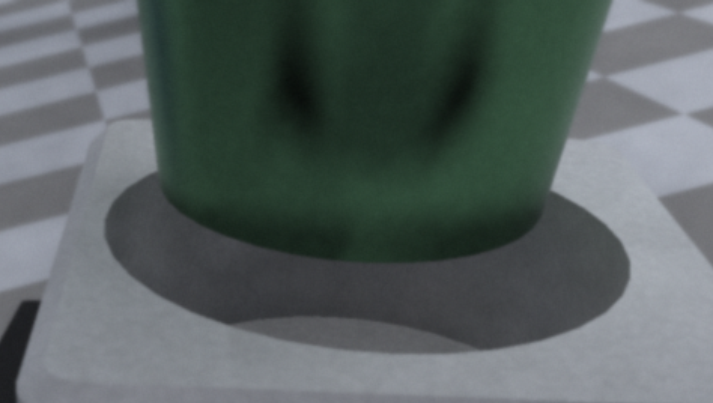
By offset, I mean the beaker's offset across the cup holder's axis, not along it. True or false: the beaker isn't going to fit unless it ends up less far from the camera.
True

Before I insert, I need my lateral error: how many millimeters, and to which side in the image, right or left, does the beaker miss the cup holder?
2 mm, left

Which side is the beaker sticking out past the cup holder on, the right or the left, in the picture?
left

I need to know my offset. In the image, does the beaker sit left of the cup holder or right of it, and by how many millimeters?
Left of it, 2 mm
